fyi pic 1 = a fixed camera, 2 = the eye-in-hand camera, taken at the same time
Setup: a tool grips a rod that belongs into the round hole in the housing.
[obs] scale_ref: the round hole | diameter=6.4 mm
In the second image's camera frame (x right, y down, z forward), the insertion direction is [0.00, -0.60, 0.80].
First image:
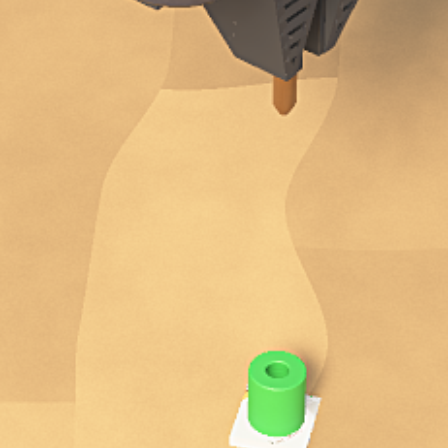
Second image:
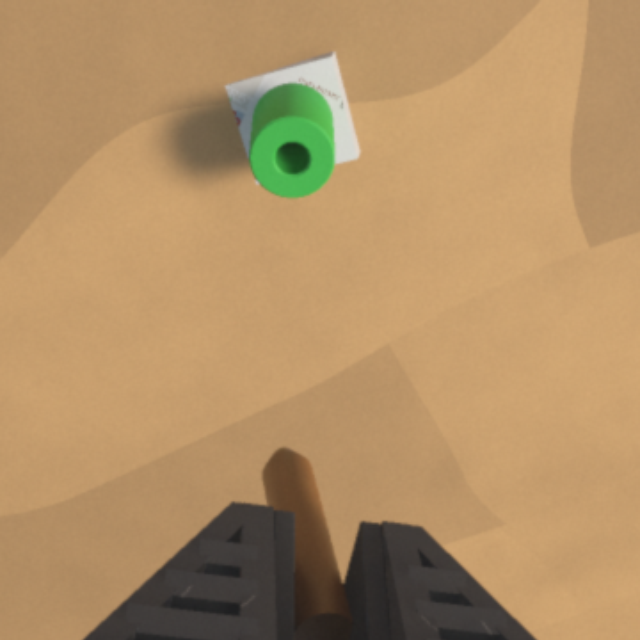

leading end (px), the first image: x=283, y=111
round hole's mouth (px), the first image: x=277, y=369
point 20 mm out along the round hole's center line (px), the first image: x=279, y=314
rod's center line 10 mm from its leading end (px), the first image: x=284, y=83
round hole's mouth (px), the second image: x=292, y=159
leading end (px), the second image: x=283, y=456
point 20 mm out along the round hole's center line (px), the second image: x=291, y=207
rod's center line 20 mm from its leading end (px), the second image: x=307, y=560
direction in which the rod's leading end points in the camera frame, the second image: [-0.14, -0.53, 0.84]
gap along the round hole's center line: 87.3 mm
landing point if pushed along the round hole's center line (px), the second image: x=290, y=162
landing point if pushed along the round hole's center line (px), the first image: x=276, y=367

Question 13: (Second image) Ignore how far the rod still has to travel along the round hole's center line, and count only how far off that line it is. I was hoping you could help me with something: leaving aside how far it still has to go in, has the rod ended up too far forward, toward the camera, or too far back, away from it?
back

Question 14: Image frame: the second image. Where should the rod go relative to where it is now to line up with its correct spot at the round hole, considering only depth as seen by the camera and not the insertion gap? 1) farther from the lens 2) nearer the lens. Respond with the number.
2

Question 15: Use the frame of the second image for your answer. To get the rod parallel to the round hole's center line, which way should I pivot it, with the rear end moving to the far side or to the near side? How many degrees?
5° to the far side

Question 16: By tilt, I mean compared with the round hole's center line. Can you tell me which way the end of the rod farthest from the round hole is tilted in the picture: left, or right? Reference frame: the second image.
Right

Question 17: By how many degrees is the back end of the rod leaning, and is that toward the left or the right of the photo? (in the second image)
8°, toward the right.

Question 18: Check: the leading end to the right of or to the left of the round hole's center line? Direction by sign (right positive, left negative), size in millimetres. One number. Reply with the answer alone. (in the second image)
-0.4

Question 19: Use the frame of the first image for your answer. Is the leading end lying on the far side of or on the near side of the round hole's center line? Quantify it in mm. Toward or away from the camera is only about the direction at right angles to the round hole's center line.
0.7 mm to the far side

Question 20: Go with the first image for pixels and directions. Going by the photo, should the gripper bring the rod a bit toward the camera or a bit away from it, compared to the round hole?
A bit toward the camera, 0.7 mm.
